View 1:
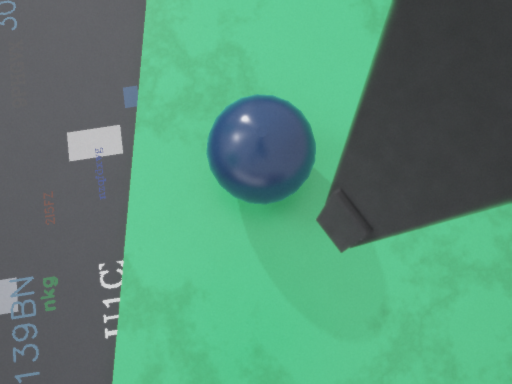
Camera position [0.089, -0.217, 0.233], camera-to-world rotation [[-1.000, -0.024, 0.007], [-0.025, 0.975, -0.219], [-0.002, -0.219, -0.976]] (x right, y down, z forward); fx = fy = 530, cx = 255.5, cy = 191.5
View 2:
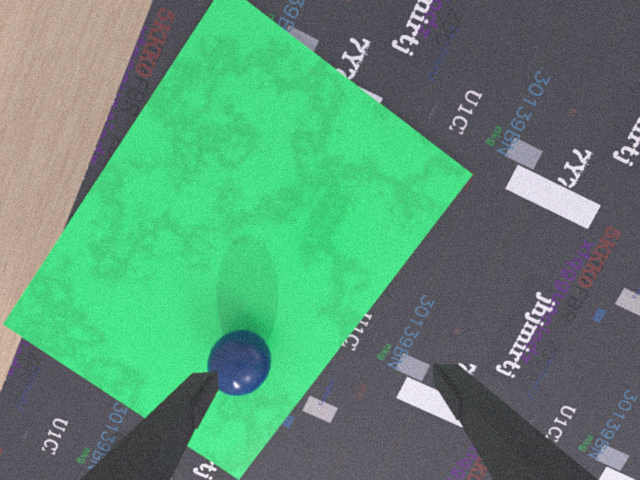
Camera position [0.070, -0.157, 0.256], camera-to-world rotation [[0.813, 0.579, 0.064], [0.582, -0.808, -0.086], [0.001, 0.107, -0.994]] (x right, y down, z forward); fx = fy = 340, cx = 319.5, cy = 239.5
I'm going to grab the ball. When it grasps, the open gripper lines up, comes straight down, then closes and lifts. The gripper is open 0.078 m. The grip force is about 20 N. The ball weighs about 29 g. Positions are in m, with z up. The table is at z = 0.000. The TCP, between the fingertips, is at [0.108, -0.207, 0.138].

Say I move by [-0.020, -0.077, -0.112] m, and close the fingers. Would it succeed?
Yes
